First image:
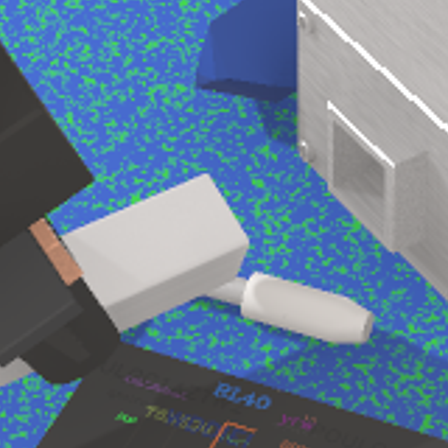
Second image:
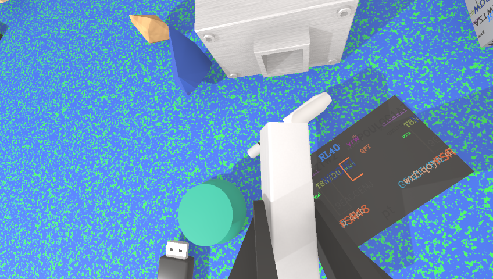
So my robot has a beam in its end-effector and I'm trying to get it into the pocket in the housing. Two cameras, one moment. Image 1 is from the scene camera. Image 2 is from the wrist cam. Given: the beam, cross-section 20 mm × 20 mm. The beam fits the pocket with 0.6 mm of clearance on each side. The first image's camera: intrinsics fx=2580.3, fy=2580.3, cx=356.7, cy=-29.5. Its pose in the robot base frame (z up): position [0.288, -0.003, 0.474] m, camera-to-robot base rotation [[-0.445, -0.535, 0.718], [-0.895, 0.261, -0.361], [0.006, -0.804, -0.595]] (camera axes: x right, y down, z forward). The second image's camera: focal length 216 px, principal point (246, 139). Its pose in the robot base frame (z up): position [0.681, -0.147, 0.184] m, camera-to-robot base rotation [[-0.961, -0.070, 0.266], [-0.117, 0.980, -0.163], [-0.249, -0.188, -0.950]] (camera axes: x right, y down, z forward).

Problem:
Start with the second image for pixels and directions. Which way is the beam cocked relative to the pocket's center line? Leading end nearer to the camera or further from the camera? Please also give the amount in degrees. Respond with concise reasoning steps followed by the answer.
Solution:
If it were straight, the beam would be seen about 76° from end-on
It's seen about 76° from end-on
Its rear end leans 76 - 76 = 0°
=> 0°
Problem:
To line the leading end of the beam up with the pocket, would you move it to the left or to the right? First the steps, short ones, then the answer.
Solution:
Leading end at (282, 127), pocket at (283, 63)
Gap along the axis ≈ 36.8 mm
Pushed straight in, it lands at (278, 62)
Its miss has a component of 4.6 px to the left
Scale that way ≈ 1.86 px/mm
Offset = 4.6 / 1.86 = 2.5 mm
=> right
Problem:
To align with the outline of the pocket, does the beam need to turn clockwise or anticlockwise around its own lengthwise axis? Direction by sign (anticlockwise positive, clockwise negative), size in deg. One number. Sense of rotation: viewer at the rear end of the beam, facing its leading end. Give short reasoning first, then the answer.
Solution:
Across its leading end, its midline runs from (263, 127) to (300, 128)
Matched to the pocket, that would run from (263, 129) to (302, 126)
So it's rolled about 23° clockwise
=> 23
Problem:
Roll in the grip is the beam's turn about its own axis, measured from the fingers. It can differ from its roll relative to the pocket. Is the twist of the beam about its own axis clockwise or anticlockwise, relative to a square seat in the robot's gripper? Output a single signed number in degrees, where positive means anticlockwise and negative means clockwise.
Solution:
-8
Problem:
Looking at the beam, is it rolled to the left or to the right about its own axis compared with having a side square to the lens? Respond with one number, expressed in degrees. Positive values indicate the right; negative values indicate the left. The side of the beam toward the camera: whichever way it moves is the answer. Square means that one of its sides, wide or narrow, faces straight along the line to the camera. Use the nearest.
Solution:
18
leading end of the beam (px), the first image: (220, 227)
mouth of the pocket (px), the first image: (358, 178)
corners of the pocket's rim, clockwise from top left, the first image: (333, 119), (385, 168), (384, 237), (333, 187)
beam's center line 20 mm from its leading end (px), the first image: (144, 260)
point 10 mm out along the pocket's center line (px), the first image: (323, 194)
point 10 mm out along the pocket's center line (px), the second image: (284, 80)
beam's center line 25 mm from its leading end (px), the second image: (284, 177)
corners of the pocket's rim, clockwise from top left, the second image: (261, 55), (303, 48), (303, 70), (267, 75)
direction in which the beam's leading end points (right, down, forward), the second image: [-0.02, -0.98, 0.20]
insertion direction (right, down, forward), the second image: [-0.02, -0.98, 0.20]
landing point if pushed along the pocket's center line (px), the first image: (353, 167)
